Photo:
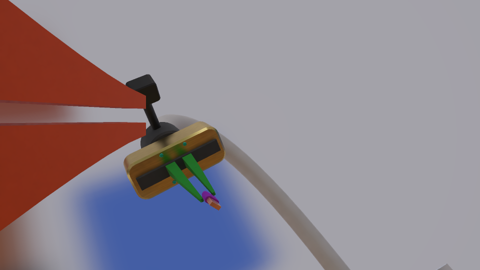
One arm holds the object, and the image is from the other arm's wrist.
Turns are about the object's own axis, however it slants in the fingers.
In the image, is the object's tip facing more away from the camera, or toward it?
Toward
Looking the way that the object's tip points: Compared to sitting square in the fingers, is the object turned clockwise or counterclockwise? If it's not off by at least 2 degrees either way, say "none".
Clockwise
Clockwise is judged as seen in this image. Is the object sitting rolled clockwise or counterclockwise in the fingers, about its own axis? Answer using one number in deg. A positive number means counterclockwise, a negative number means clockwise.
+31
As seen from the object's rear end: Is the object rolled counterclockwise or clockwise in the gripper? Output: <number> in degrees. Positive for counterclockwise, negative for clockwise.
-31
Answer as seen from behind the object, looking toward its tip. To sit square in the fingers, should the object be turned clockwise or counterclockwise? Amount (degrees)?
31 degrees counterclockwise
